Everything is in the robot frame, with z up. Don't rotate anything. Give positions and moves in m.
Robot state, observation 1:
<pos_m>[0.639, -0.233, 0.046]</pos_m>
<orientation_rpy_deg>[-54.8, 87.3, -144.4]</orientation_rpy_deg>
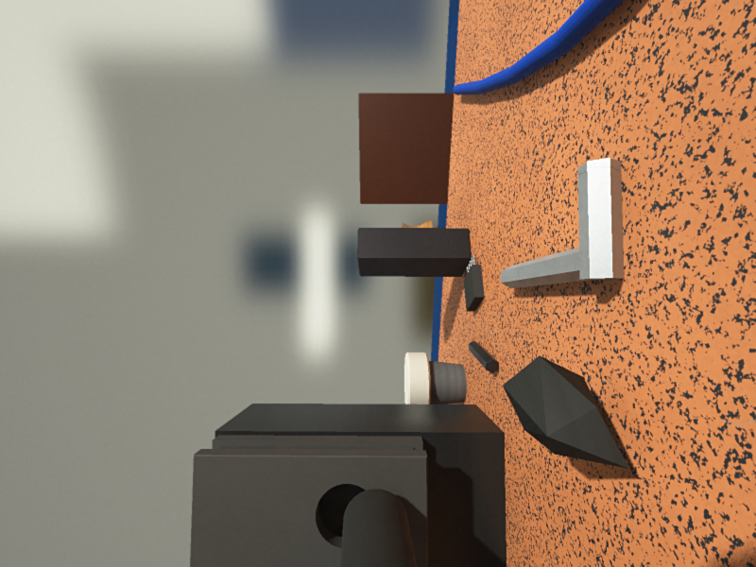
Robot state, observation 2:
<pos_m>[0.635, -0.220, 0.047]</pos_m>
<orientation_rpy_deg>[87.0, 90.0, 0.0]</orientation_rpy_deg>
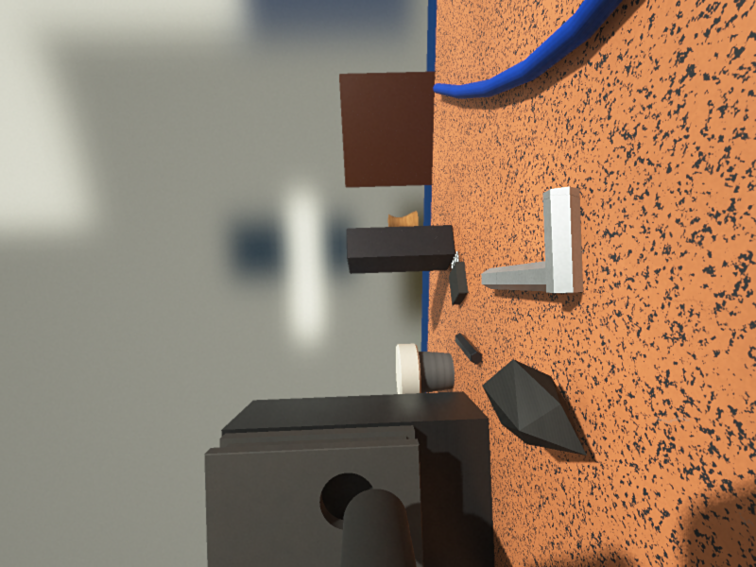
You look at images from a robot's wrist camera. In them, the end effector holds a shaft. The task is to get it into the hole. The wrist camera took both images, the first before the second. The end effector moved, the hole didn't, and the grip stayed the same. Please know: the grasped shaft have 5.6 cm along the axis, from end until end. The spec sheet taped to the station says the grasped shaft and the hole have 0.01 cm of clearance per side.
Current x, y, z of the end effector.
[0.635, -0.220, 0.047]

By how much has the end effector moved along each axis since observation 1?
[-0.004, 0.013, 0.001]
